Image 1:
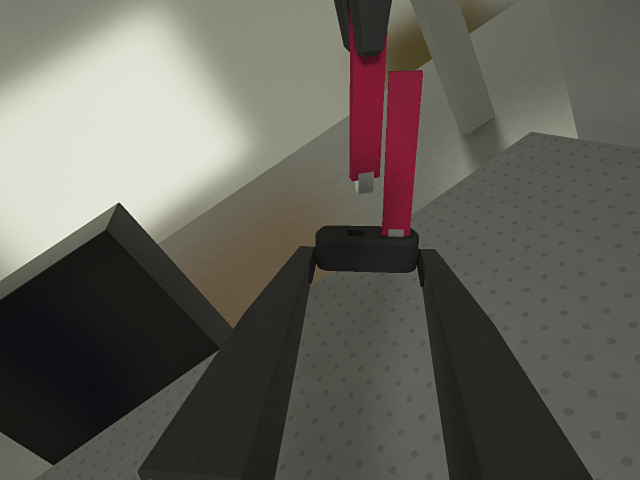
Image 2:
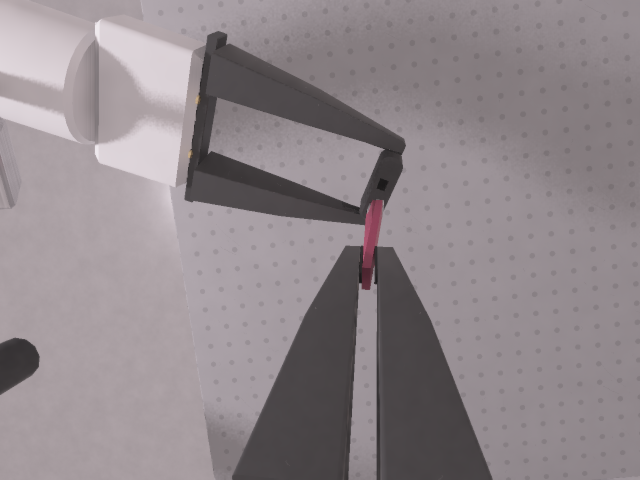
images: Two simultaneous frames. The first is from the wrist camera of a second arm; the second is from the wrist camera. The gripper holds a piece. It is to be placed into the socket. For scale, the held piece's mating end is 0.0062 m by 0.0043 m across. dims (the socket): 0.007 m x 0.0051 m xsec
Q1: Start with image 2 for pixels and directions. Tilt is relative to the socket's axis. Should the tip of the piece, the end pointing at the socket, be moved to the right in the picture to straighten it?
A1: No
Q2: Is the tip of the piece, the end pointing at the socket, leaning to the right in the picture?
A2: Yes
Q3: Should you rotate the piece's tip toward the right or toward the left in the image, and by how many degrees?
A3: Toward the left, 4.1°
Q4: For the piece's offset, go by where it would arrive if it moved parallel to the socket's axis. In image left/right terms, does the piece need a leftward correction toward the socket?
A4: No
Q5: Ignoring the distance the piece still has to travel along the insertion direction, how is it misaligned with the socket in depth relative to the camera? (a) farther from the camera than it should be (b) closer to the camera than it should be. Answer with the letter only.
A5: a
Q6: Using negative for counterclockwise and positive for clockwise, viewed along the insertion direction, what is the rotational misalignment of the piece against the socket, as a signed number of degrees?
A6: -19.8°
